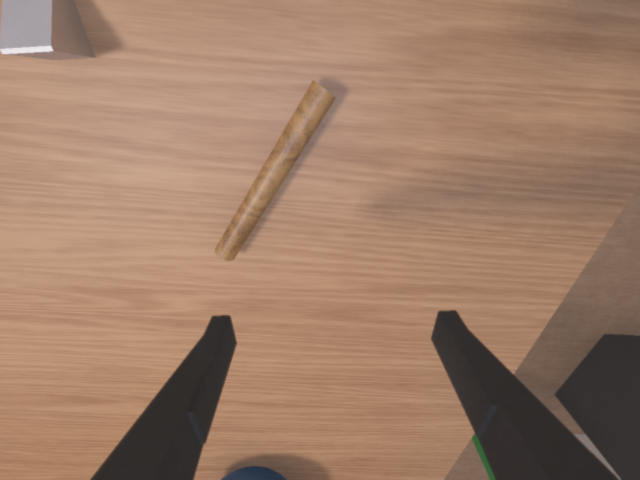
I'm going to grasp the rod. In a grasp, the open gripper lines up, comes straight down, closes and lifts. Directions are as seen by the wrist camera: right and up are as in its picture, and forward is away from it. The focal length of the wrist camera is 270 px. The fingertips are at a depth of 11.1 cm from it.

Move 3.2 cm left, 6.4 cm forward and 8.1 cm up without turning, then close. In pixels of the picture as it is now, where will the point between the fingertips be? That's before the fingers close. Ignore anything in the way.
(280, 170)

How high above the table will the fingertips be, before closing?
1.1 cm

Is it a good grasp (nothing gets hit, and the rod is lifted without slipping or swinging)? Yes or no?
No

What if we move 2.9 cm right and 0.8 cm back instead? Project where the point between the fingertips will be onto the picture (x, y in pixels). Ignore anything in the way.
(410, 333)

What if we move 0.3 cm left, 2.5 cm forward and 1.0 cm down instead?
(326, 331)

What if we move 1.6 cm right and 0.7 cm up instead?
(373, 309)

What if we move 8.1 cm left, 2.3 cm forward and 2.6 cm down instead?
(169, 364)

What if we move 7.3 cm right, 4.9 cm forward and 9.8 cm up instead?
(452, 135)

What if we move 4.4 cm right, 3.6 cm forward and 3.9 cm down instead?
(412, 377)
